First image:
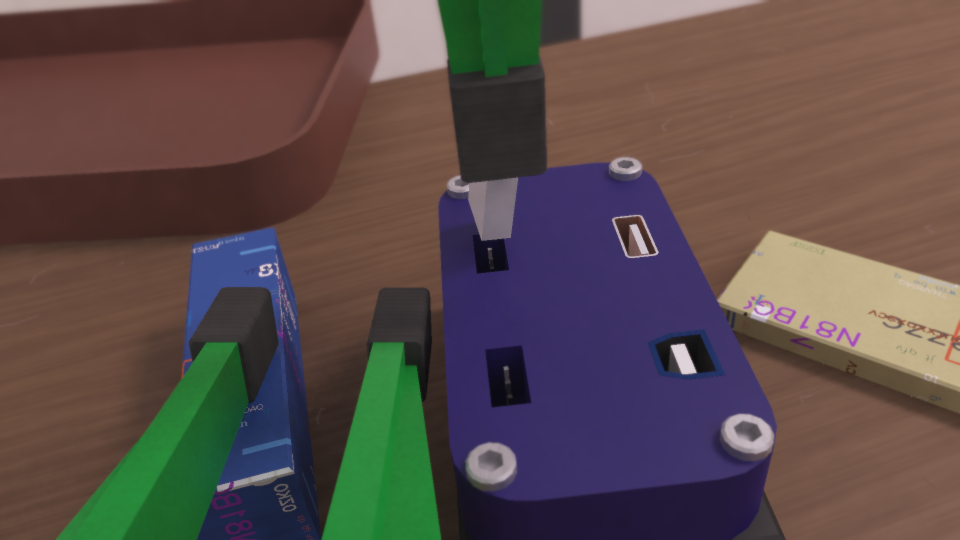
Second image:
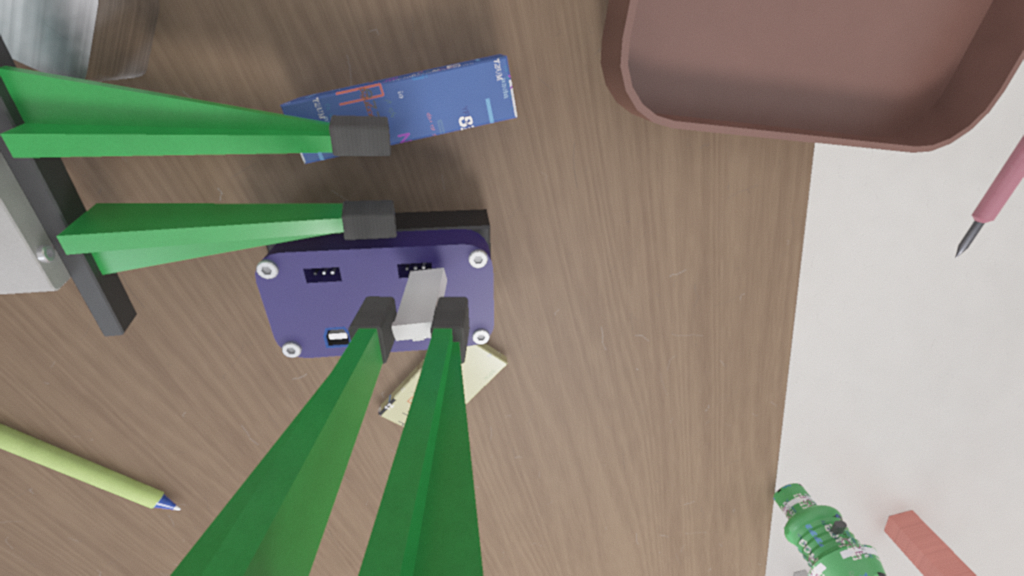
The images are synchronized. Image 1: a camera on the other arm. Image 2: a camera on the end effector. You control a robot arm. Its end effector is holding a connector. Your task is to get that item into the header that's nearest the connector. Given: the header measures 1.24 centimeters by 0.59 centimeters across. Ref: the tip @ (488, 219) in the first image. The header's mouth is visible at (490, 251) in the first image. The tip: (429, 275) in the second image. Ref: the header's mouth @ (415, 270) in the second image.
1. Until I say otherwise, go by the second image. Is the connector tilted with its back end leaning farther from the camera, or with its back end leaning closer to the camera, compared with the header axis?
farther

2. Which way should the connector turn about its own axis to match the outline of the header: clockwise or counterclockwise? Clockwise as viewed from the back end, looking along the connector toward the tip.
clockwise

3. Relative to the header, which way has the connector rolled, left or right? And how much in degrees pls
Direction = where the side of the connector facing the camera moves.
8° left

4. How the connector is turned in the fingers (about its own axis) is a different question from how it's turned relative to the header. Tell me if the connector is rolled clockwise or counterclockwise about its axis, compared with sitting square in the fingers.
counterclockwise

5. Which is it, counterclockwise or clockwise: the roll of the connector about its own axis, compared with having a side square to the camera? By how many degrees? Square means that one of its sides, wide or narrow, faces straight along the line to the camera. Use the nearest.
26° counterclockwise

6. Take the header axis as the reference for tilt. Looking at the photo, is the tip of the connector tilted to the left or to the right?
To the right.
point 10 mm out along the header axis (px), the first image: (485, 206)
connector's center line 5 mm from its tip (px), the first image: (490, 198)
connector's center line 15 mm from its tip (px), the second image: (422, 302)
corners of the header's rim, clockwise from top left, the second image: (396, 263), (431, 262), (433, 276), (398, 278)
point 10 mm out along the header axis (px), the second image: (413, 283)
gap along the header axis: 3.8 mm
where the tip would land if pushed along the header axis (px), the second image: (429, 270)
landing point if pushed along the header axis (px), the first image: (490, 235)

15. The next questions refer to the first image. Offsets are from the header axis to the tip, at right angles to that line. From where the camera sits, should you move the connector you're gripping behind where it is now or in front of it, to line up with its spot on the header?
In front
